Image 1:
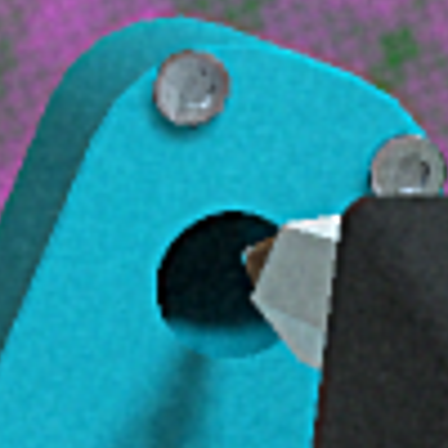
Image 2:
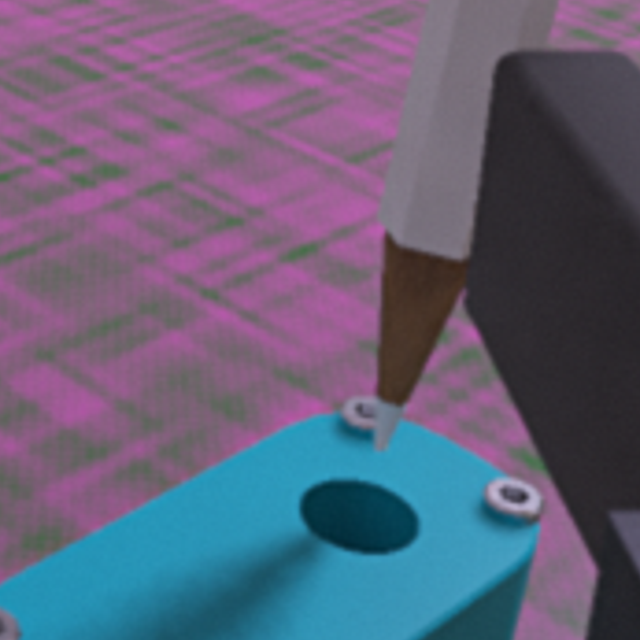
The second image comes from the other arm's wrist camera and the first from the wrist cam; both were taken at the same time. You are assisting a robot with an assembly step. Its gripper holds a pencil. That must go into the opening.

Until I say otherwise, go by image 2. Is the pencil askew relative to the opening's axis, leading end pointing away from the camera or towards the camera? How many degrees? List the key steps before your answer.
If it were straight, the pencil would be seen about 56° from end-on
It's seen about 59° from end-on
Its tail end leans 59 - 56 = 3° away from the camera, so its leading end points towards the camera
Answer: towards, 3°
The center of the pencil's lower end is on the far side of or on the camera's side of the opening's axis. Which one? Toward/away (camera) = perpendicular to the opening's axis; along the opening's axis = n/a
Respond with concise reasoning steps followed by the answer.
Image 2: leading end at (379, 448), opening at (359, 515)
Image 1: leading end at (249, 255), opening at (231, 285)
Let g be the gap along the axis, d the offset away from image 2's camera, and s the offset to the right in image 2
s ≈ 0.7 mm
In image 2 it looks 6.9 mm out along the axis: 0.8 g + 0.59 d = 6.9
In image 1 it looks -0.6 mm out along the axis: 0.24 g - 0.77 d + 0.59 s = -0.6
Solving: g = 6.2 mm, d = 3.3 mm
Answer: far side
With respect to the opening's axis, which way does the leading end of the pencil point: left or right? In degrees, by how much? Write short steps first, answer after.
Leading end at (379, 448)
30 mm back along its center line: (447, 178)
If it were straight, that would be at (430, 183)
The difference has a component of 16.8 px right
At about 11.14 px/mm, that's 16.8 / 11.14 = 1.5 mm
Its tail end leans asin(1.5 / 30) = 3° that way, so its leading end points left
Answer: left, 3°
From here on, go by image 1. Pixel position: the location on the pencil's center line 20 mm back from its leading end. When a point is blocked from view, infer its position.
(314, 280)
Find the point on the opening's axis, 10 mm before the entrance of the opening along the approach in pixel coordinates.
(255, 307)
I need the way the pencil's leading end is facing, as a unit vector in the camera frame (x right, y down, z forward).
[0.01, -0.13, 0.99]
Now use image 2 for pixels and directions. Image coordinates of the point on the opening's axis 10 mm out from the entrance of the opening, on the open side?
(374, 433)
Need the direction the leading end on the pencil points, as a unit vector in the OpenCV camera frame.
[-0.12, 0.91, 0.41]
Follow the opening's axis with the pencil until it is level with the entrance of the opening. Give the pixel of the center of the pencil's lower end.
(369, 498)
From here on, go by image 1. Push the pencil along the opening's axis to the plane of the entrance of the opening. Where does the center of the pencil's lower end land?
(235, 243)
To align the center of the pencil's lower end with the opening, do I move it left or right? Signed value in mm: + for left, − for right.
+0.1
